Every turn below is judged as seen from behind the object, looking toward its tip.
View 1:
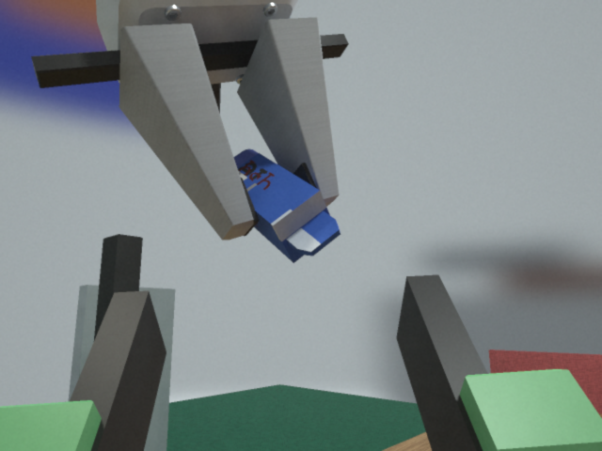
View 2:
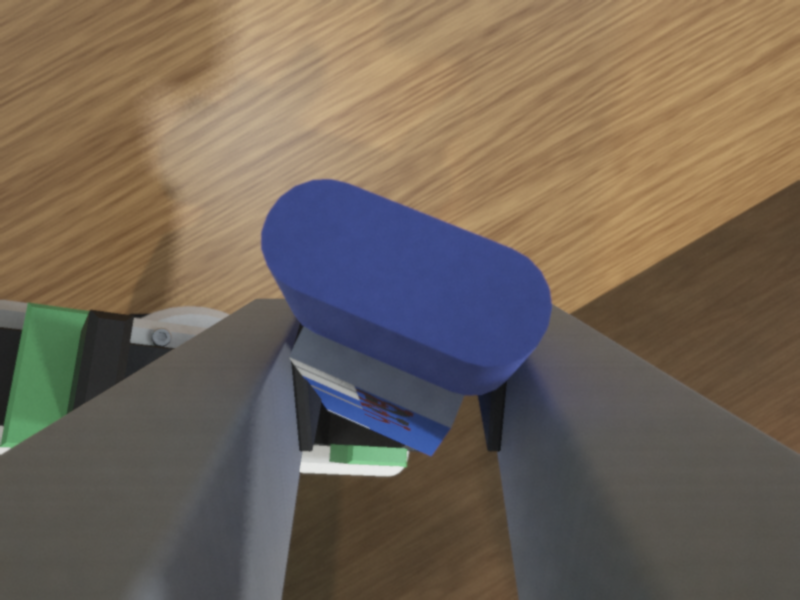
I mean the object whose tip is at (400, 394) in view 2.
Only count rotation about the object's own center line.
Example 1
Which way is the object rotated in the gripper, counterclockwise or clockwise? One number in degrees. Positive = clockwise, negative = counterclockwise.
24
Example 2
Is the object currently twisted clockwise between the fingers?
yes
